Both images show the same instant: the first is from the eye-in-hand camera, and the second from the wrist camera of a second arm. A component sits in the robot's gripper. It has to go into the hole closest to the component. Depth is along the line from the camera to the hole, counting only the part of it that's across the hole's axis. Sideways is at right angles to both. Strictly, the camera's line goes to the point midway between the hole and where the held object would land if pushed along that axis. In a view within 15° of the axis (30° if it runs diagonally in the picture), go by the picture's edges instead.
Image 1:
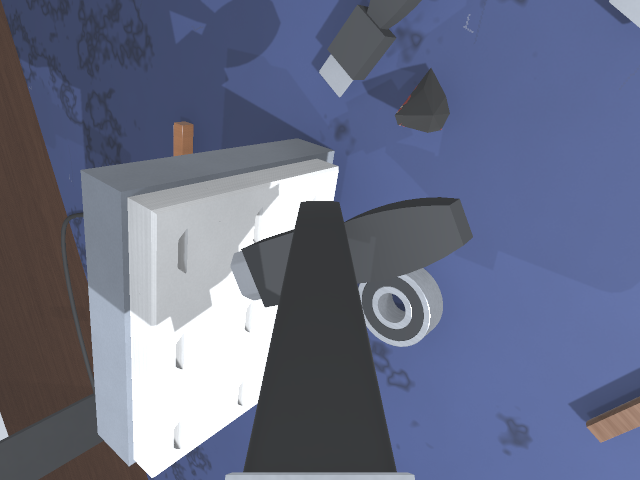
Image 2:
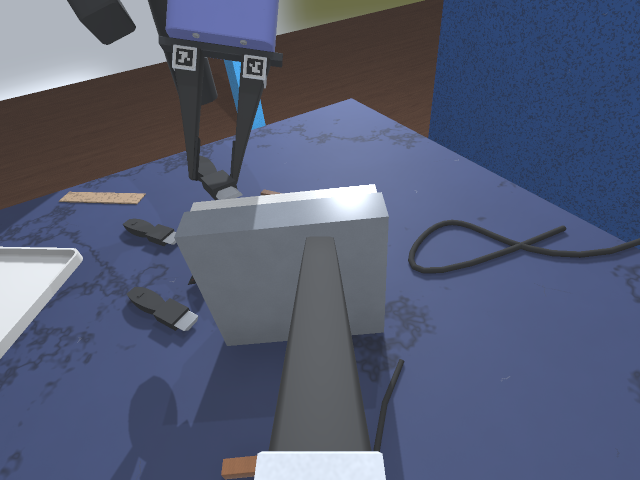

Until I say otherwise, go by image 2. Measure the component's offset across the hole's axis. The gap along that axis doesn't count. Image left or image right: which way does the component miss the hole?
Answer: Image right

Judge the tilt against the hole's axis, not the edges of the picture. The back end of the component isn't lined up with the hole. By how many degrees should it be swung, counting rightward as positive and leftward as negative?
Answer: +31°

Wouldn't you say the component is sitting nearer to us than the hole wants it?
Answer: No

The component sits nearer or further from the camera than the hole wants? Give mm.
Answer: Further, 3.3 mm.

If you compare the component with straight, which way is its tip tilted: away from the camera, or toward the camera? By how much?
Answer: Toward the camera, 17 degrees

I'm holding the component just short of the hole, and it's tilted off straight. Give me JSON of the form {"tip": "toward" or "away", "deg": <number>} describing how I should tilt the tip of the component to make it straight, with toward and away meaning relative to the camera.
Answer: {"tip": "away", "deg": 17}

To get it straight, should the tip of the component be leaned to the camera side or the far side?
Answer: Lean it 17° to the far side.
